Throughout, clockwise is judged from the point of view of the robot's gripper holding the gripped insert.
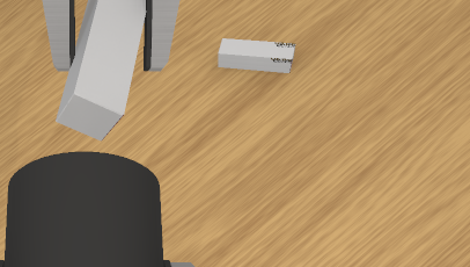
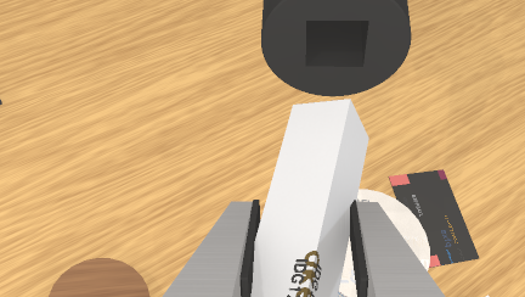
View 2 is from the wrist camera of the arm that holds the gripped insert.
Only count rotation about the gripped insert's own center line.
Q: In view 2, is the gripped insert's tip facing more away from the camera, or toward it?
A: away

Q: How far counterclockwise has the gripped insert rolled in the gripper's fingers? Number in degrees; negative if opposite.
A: 23

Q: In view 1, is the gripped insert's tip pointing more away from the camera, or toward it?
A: toward

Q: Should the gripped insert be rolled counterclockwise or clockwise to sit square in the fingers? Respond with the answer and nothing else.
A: clockwise
